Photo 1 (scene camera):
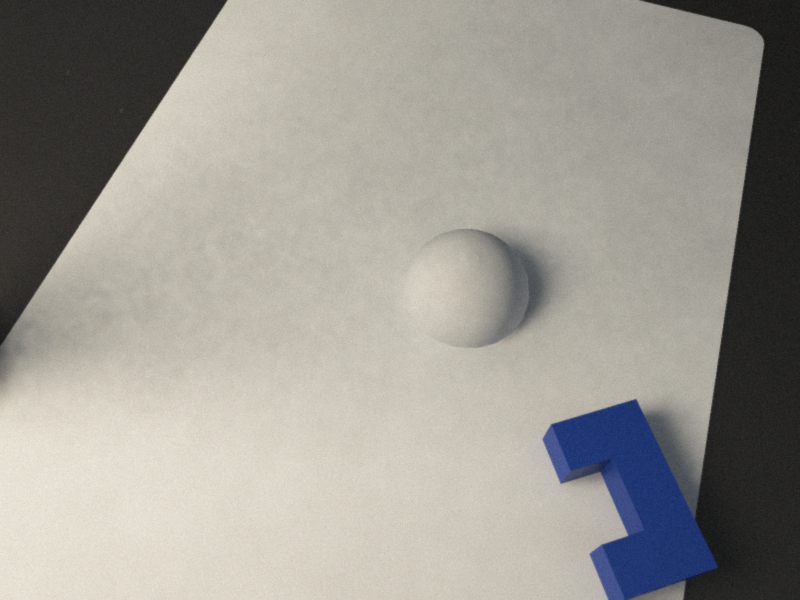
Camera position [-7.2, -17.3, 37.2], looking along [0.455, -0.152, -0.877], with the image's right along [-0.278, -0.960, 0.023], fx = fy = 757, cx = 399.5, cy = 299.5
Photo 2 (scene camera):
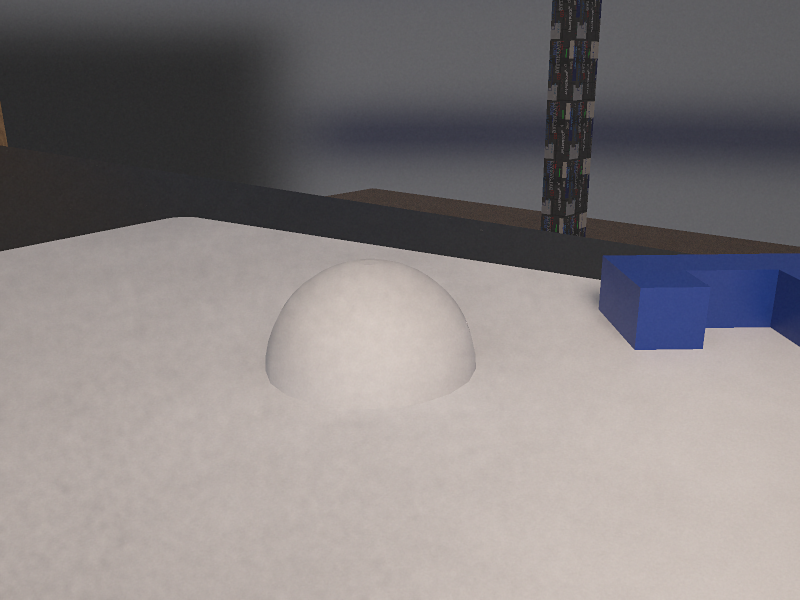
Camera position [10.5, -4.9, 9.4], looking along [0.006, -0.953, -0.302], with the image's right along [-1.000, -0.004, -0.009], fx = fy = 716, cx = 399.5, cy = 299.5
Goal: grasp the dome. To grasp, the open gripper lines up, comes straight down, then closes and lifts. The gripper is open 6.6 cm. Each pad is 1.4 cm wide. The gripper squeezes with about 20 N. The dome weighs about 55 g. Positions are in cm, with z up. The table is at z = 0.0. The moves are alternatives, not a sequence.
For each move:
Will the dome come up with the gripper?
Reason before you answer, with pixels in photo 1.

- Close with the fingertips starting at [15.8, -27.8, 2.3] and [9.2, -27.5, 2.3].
Open fingertips: [451, 208] and [486, 308]
Their height above the table: 2.3 cm
Way in: a finger hits the dome at [478, 310].
Answer: No.

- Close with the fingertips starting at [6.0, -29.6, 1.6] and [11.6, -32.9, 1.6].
Open fingertips: [542, 359] and [562, 254]
Their height above the table: 1.6 cm
Way in: clear.
Between the pads: nothing. They close 0.9 cm to the side of it.
Answer: No.
